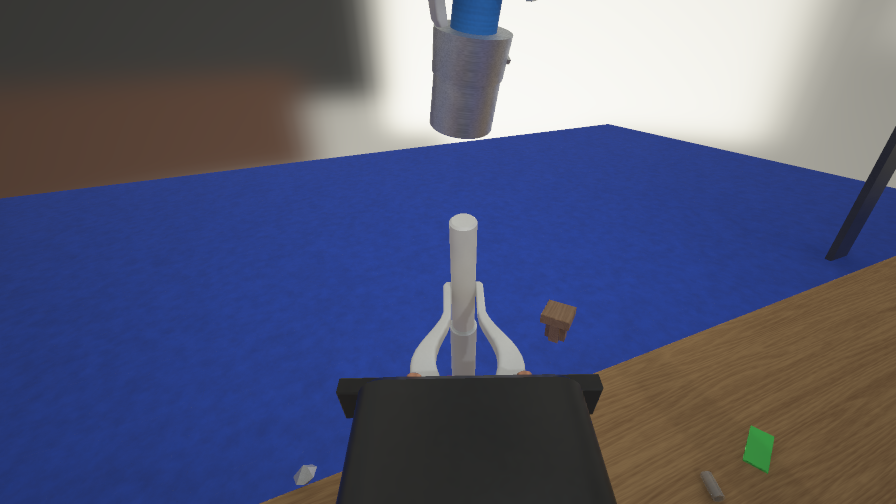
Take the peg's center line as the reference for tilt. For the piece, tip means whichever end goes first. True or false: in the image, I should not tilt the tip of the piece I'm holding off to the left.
True
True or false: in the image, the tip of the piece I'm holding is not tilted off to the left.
False
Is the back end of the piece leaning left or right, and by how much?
Right, 8°
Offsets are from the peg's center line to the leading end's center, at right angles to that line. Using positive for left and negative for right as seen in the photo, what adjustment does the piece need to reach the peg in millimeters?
-1 mm
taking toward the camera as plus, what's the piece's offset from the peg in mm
-15 mm
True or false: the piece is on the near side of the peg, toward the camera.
False
